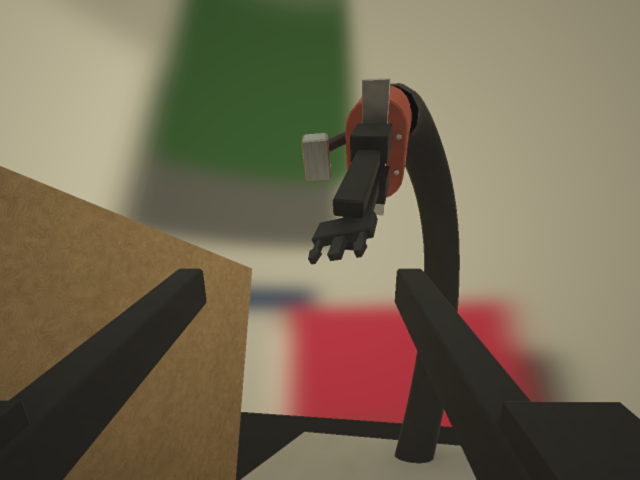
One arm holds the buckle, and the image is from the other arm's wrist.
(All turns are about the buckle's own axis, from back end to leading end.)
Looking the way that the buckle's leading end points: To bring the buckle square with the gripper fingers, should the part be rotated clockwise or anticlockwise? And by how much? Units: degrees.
Anticlockwise, 19 deg

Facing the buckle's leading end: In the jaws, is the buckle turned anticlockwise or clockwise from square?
Anticlockwise
